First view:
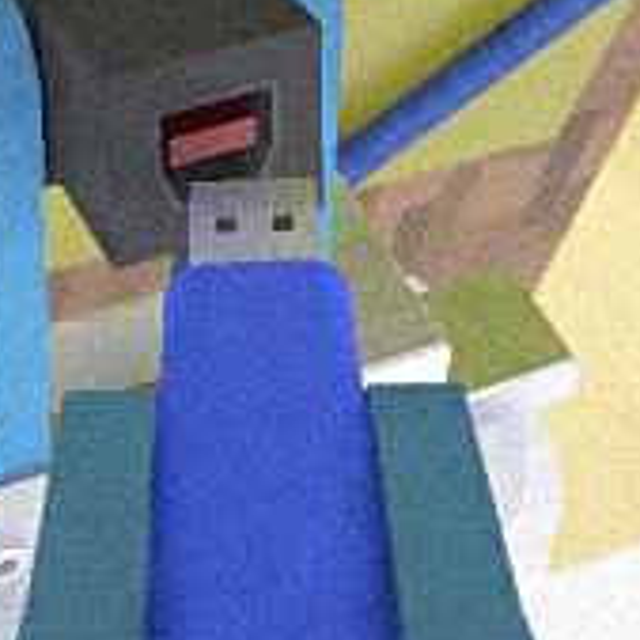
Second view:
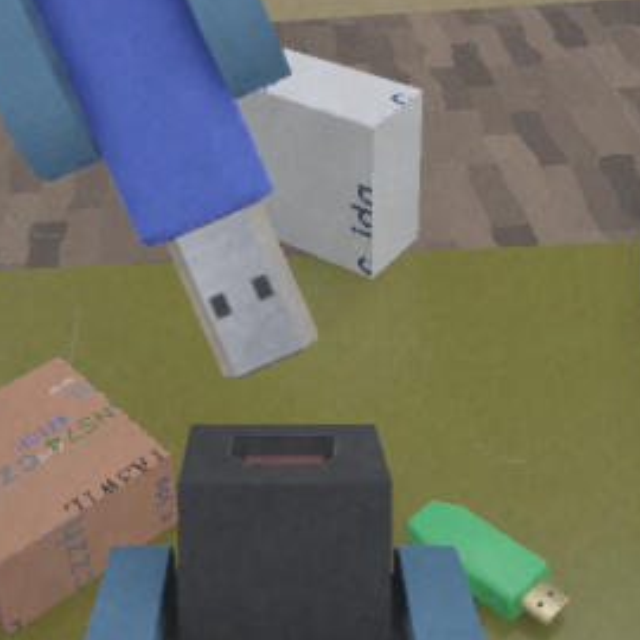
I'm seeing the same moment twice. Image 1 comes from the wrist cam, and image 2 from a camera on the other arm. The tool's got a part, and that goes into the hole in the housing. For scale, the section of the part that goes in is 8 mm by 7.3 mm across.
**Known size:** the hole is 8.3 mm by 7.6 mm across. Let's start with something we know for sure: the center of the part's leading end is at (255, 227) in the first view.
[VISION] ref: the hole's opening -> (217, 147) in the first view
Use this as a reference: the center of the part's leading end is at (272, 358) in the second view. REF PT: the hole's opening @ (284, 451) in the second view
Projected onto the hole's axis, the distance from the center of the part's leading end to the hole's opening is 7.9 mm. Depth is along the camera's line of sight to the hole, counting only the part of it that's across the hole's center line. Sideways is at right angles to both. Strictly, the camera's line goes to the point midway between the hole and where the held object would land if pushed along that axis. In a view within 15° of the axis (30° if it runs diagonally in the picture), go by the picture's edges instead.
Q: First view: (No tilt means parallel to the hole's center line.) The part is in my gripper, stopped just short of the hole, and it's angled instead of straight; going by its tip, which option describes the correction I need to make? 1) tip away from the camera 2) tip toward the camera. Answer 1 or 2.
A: 2
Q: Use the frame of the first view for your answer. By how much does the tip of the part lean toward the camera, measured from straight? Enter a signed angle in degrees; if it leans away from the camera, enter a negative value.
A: -17°
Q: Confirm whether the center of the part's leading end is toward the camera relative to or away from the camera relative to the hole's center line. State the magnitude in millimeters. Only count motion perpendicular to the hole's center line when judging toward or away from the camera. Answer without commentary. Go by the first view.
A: Away, 0.5 mm
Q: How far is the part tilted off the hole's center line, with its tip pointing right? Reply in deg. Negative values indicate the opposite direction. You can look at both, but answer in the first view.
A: 18
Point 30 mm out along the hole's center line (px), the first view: (440, 425)
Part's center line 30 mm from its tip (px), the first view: (268, 541)
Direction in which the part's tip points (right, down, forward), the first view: [0.01, -0.34, 0.94]
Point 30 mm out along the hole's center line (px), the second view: (283, 77)
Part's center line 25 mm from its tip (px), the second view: (145, 69)
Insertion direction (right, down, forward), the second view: [0.00, 0.99, 0.11]
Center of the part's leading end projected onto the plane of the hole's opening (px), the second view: (273, 455)
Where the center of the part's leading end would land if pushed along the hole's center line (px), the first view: (206, 164)
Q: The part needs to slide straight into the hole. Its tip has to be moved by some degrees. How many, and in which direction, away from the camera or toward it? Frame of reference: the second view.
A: 6 degrees, away from the camera.
